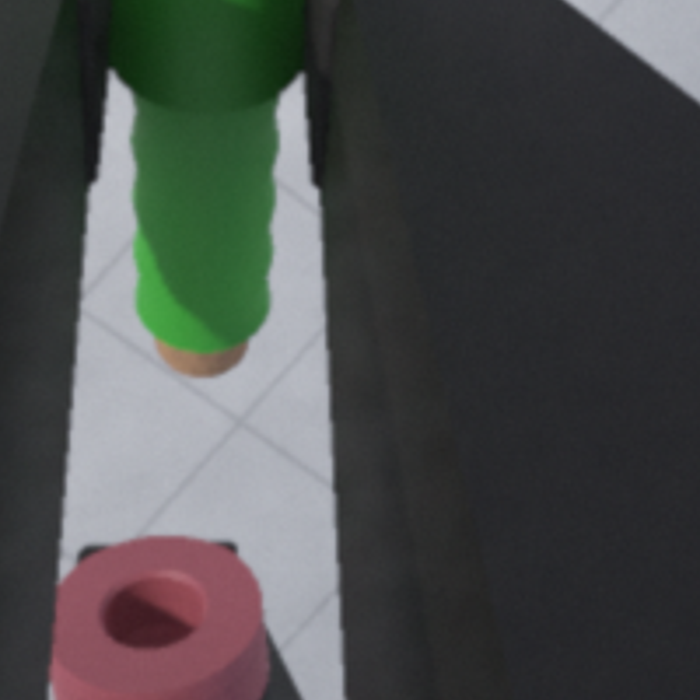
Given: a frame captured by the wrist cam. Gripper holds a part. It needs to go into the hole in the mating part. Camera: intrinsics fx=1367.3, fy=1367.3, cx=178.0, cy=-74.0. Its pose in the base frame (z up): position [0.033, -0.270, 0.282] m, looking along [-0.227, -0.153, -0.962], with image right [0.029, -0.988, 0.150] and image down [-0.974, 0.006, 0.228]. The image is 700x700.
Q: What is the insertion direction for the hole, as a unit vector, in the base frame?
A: [-0.99, -0.12, 0.02]
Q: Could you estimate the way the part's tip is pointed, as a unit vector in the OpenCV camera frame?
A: [0.00, 0.83, 0.55]
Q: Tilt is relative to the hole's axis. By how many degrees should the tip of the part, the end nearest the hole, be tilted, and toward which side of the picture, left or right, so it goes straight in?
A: 4° to the right
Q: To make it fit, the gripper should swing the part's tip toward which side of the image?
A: Right
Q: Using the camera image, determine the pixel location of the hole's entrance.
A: x=153, y=608
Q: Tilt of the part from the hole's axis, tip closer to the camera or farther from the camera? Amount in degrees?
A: 21 deg farther
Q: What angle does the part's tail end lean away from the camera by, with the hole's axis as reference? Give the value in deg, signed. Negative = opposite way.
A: -21
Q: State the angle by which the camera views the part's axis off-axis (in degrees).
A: 40
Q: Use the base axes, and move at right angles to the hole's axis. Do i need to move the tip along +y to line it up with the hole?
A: Yes
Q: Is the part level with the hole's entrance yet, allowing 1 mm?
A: No
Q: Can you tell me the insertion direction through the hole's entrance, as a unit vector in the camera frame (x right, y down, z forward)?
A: [0.10, 0.97, 0.23]
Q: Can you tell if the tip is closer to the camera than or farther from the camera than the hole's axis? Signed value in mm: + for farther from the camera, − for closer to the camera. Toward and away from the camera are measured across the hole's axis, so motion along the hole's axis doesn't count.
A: -1.0
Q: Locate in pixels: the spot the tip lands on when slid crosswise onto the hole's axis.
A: x=122, y=344
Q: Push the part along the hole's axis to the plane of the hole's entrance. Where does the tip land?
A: x=229, y=606
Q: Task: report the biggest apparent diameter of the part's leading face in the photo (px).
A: 94
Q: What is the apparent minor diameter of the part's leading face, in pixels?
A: 76
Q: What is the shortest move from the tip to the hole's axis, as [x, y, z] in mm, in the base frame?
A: [-0.8, 6.2, -1.5]
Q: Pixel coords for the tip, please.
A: x=201, y=341
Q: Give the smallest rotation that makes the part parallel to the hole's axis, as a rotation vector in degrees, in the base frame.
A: [-3, 21, 2]
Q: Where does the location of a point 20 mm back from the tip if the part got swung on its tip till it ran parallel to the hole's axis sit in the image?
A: x=177, y=103
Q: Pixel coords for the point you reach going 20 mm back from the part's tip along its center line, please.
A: x=204, y=153
